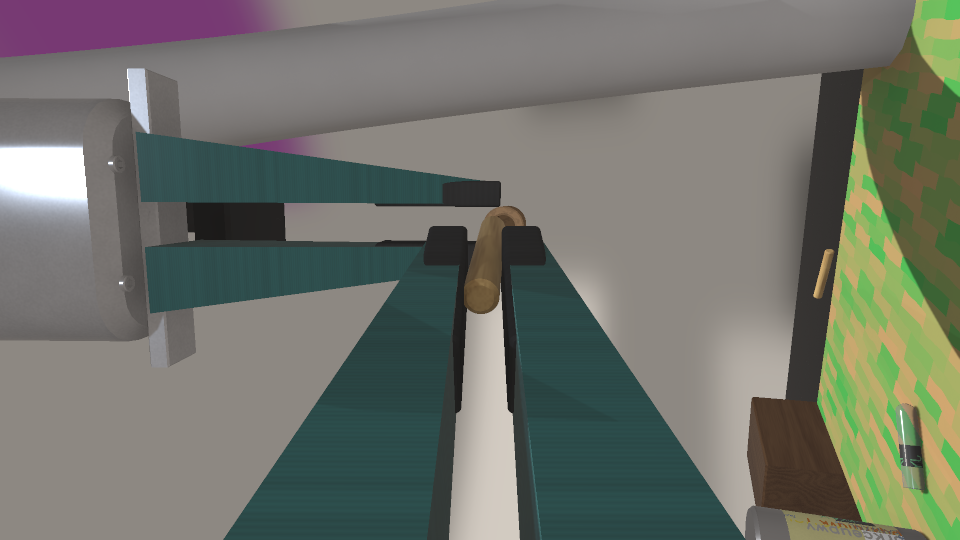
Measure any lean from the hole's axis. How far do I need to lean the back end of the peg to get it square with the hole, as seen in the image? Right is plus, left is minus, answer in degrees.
-2.8°
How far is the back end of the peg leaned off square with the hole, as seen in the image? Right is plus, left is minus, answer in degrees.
2.8°
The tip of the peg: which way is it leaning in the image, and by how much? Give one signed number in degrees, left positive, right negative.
2.8°
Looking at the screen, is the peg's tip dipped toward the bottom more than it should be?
No
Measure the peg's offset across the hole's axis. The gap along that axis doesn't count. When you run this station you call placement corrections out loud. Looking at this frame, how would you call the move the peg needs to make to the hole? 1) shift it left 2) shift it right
2
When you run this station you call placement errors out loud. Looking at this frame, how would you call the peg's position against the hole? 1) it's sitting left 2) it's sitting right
1
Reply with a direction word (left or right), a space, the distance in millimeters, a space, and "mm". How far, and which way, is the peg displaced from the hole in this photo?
left 1.8 mm
